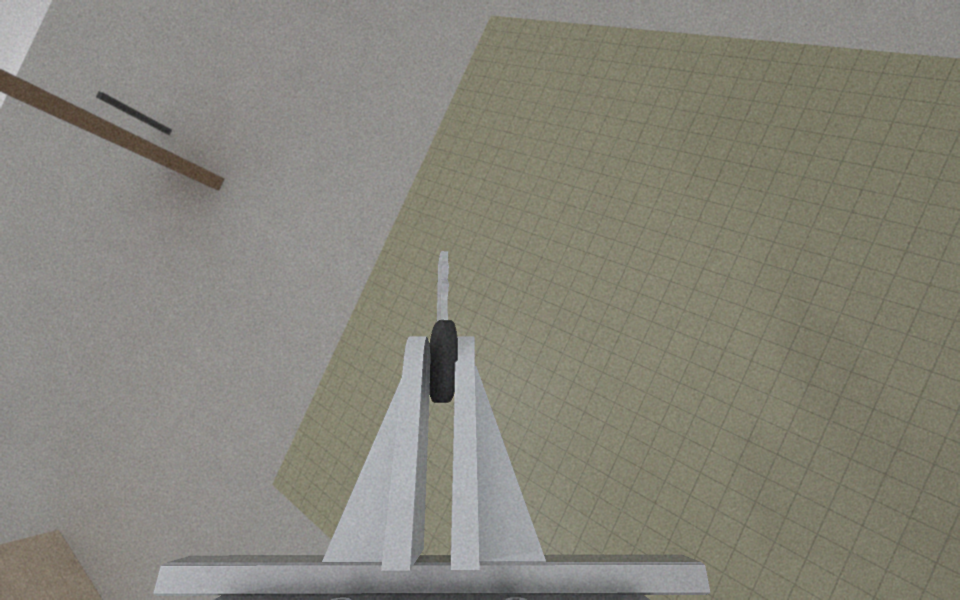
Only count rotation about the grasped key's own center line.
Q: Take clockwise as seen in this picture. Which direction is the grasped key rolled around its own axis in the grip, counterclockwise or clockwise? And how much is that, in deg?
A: Clockwise, 18°
